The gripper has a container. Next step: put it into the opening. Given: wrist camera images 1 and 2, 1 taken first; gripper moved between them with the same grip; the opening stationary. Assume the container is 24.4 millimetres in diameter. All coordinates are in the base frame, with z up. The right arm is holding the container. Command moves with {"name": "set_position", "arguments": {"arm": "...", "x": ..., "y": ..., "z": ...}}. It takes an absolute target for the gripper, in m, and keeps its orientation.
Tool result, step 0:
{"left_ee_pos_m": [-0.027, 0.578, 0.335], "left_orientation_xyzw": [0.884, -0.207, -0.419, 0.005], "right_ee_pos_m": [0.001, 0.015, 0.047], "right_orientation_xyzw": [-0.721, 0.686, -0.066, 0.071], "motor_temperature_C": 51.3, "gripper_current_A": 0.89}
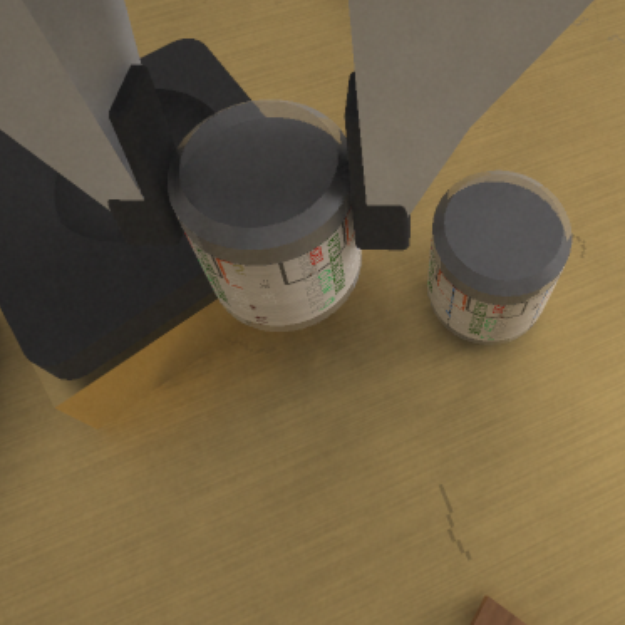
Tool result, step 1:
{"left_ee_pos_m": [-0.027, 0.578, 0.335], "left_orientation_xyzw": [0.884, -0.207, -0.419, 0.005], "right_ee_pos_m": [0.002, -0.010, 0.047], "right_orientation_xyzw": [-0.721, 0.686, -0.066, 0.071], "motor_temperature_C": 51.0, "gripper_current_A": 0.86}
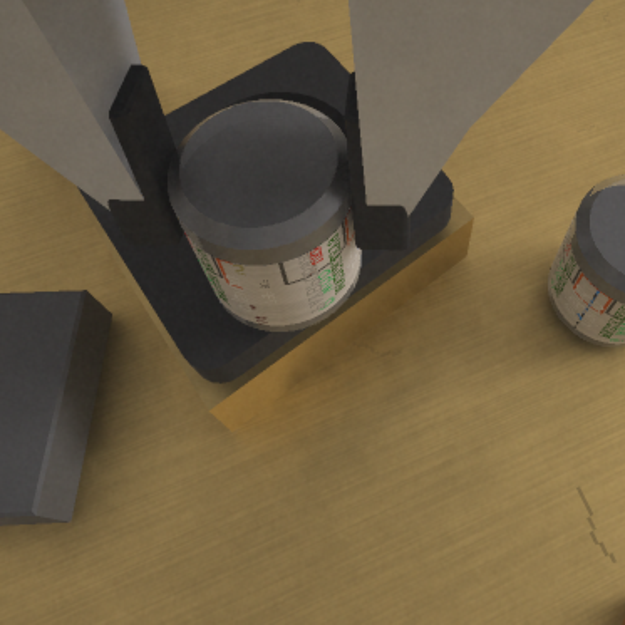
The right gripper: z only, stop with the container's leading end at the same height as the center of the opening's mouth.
{"name": "set_position", "arguments": {"arm": "right", "x": 0.002, "y": -0.010, "z": 0.045}}

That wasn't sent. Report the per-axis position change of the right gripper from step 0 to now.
[0.001, -0.025, 0.000]
